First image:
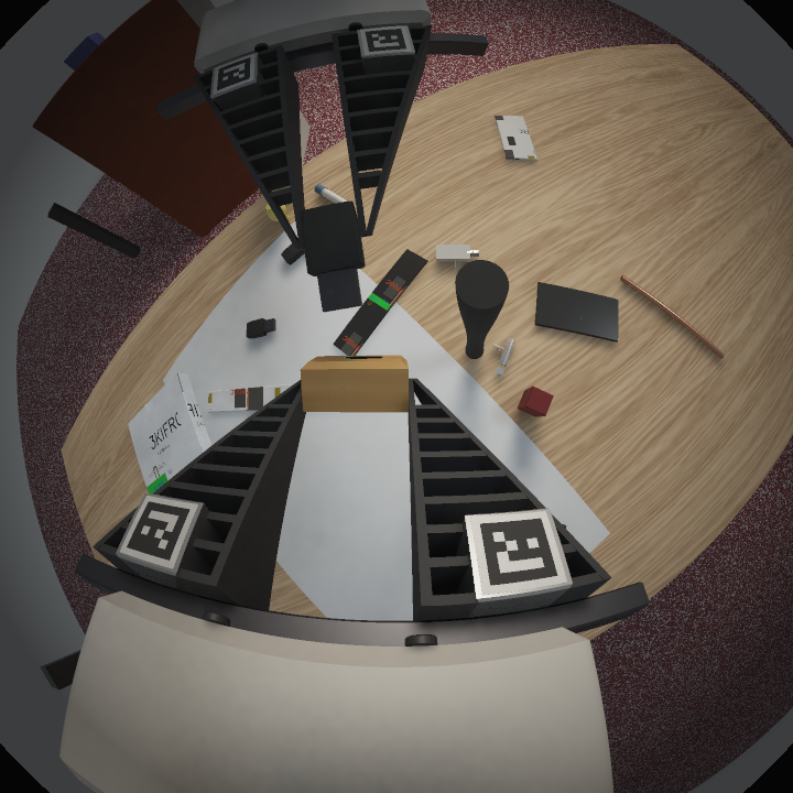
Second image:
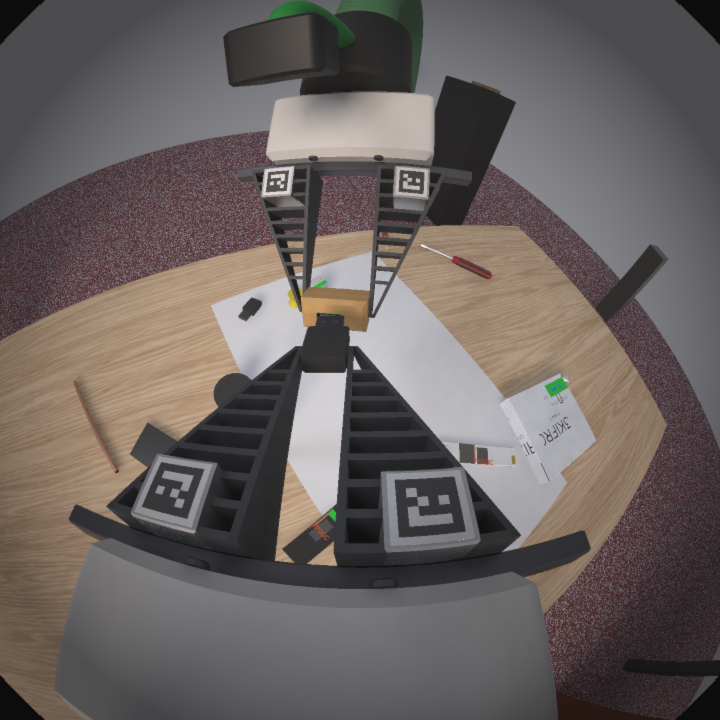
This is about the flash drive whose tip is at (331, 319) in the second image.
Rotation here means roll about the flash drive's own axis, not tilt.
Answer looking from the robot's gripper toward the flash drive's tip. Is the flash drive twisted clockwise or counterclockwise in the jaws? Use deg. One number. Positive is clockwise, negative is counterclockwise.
0
